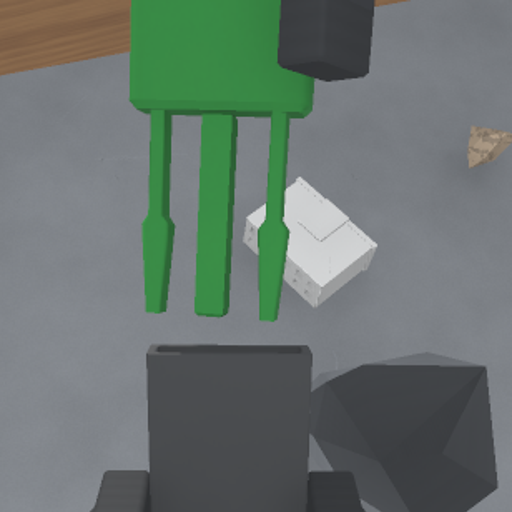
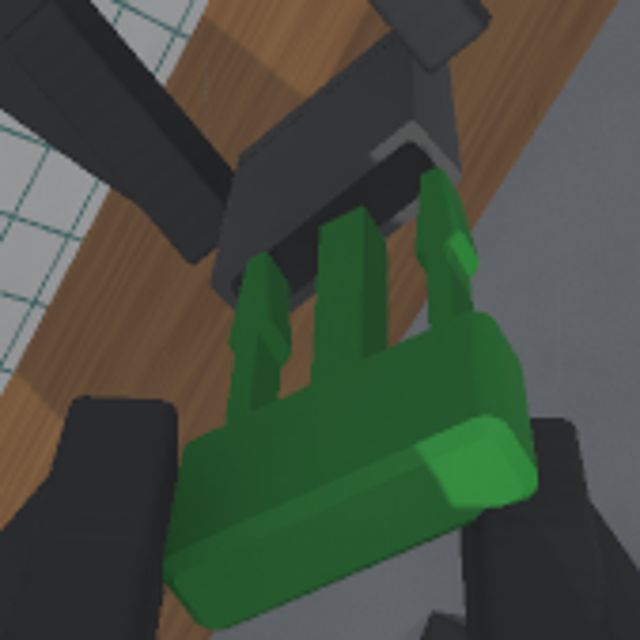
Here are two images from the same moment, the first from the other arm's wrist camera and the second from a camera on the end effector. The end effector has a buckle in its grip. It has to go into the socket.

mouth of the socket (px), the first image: [229, 349]
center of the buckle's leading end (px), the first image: [211, 315]
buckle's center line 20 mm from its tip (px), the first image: [217, 175]
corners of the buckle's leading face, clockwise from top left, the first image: [145, 312], [153, 310], [277, 319], [273, 321]
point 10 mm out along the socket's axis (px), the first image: [229, 282]
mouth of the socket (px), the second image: [334, 231]
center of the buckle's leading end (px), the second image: [353, 232]
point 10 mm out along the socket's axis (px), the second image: [331, 275]
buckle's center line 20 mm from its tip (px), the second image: [350, 349]
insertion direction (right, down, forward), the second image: [0.01, -0.41, 0.91]
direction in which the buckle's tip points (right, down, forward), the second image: [0.00, -0.48, 0.88]
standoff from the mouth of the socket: 5.2 mm
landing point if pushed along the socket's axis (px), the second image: [354, 210]
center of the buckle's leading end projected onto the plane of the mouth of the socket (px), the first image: [211, 349]
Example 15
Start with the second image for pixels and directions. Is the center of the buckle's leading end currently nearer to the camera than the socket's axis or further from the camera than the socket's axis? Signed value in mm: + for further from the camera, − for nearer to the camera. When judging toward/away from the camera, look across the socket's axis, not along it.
-2.1
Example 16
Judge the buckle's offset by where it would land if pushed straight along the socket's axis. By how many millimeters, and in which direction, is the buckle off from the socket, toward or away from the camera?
2.1 mm toward the camera
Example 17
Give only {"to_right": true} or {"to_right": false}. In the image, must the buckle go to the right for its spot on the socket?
{"to_right": false}
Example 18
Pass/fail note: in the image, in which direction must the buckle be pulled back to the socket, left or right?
Left
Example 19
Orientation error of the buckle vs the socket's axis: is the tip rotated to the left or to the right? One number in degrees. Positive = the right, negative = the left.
-1
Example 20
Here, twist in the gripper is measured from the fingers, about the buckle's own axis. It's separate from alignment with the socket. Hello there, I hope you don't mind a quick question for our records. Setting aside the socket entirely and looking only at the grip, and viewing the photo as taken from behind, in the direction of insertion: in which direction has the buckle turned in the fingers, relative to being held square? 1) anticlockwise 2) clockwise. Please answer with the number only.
1
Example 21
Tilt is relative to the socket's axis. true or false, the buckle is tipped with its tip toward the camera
true
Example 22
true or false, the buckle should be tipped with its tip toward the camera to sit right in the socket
false
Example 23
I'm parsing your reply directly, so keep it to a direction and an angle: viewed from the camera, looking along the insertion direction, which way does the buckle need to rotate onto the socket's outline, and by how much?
counterclockwise 12°
